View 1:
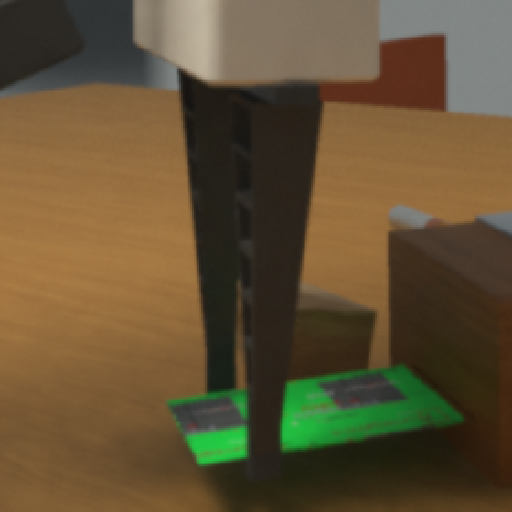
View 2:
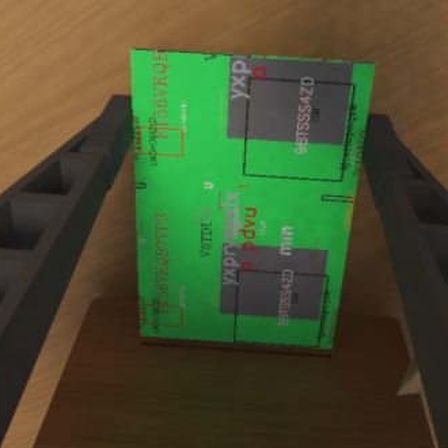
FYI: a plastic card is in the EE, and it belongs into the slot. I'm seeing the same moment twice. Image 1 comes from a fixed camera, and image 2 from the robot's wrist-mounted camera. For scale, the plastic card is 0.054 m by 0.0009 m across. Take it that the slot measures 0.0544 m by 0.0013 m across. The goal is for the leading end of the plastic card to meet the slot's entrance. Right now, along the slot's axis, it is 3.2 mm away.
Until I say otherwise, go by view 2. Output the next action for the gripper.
It's lined up and straight, so slide it straight in.
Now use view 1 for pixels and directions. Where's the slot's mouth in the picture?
(441, 390)
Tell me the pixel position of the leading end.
(432, 391)
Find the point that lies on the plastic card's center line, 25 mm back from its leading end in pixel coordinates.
(363, 402)
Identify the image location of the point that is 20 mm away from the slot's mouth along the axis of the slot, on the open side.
(386, 399)
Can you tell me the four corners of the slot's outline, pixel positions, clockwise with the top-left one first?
(412, 363), (473, 415), (473, 419), (413, 367)
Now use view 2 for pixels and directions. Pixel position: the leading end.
(235, 341)
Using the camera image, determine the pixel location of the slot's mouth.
(235, 349)
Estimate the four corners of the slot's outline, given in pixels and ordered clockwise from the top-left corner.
(144, 341), (326, 354), (327, 358), (143, 345)
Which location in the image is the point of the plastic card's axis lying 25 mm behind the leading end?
(239, 272)
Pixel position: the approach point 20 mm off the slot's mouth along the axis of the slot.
(238, 295)
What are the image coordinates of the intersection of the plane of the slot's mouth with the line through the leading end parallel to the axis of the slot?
(235, 349)
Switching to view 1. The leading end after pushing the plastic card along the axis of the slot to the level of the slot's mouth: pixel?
(441, 389)
